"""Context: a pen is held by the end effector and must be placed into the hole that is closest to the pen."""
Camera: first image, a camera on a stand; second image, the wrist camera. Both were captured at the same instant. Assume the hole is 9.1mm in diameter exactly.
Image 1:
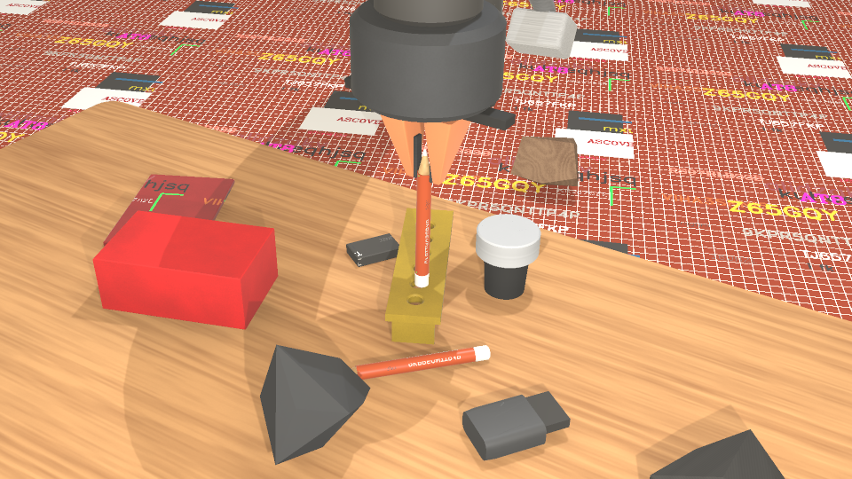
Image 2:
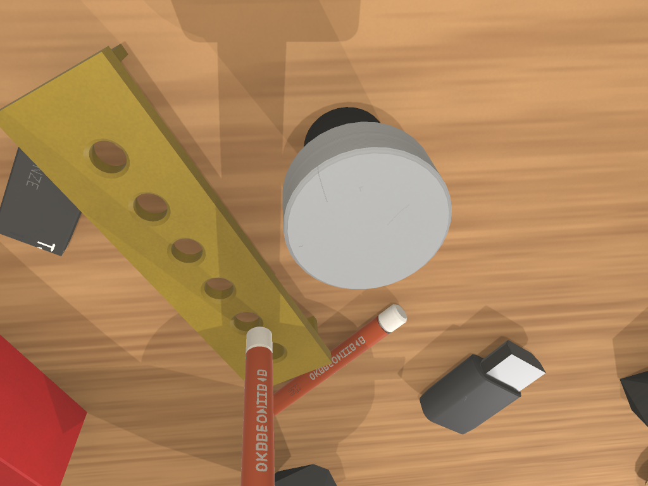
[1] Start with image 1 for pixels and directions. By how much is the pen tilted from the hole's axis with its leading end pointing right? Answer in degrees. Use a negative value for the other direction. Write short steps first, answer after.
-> Leading end at [421, 284]
50 mm back along its center line: [423, 215]
If it were straight, that would be at [423, 214]
The difference has a component of 0.4 px right
At about 1.72 px/mm, that's 0.4 / 1.72 = 0.2 mm
Its back end leans asin(0.2 / 50) = 0° that way
=> 0

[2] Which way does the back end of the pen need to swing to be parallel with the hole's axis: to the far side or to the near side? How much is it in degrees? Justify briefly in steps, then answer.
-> If it were straight, the pen would be seen about 55° from end-on
It's seen about 53° from end-on
Its back end leans 55 - 53 = 2° to the near side, so its leading end points to the far side
=> 2 degrees to the far side

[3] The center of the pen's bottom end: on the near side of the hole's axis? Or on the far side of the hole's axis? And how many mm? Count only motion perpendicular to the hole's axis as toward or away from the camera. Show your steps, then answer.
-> Image 1: leading end at [421, 284], hole at [418, 283]
Image 2: leading end at [259, 333], hole at [246, 323]
Let g be the gap along the axis, d the offset away from image 1's camera, and s the offset to the right in image 1
s ≈ 2.2 mm
In image 1 it looks -0.7 mm out along the axis: 0.82 g + 0.58 d = -0.7
In image 2 it looks 2.9 mm out along the axis: 0.71 g - 0.55 d - 0.43 s = 2.9
Solving: g = 2.1 mm, d = -4.2 mm
=> 4.2 mm to the near side
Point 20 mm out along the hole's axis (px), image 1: [418, 256]
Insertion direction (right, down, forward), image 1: [-0.02, 0.84, 0.54]
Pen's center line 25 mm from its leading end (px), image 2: [258, 397]
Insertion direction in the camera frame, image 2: [-0.09, -0.59, 0.81]
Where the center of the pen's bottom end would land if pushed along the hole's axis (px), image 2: [259, 328]
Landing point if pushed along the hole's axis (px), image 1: [421, 287]
